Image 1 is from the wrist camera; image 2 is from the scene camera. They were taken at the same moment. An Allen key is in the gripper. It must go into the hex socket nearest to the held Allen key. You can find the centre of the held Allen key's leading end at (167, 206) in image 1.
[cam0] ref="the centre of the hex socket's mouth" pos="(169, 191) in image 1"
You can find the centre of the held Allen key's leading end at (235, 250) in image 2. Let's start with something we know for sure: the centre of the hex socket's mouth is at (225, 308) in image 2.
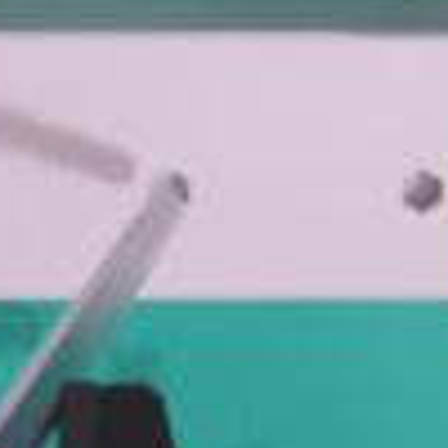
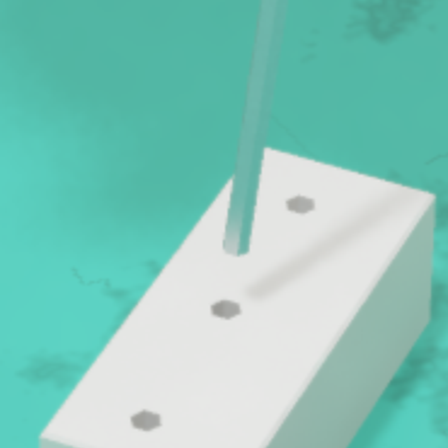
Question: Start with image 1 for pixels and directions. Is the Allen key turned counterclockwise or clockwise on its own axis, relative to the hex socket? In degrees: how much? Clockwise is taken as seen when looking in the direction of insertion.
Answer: Hard to tell from this view: somewhere between 24.0° clockwise and 4.0° counterclockwise. A closer look or another angle would help.
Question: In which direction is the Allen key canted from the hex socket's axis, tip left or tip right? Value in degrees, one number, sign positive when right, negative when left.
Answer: 7.7
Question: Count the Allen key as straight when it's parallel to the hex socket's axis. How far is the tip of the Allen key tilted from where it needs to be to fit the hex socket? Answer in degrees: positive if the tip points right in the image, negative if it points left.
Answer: +7.7°
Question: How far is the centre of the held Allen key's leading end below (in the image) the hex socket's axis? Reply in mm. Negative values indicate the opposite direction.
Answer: -0.9
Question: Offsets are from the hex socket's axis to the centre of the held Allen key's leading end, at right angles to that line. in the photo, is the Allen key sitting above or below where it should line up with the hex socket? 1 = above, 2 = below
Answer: 1
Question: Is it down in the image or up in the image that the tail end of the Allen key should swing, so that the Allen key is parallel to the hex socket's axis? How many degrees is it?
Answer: Down, 3.7°
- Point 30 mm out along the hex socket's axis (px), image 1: (175, 288)
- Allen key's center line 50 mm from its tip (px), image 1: (68, 355)
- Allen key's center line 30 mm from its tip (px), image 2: (269, 31)
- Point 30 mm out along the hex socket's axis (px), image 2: (230, 104)
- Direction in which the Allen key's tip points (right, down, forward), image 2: [-0.15, 0.90, 0.41]
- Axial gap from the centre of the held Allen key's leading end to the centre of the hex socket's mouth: 8.8 mm
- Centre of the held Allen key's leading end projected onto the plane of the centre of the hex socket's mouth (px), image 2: (233, 309)
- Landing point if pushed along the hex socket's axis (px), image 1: (166, 181)
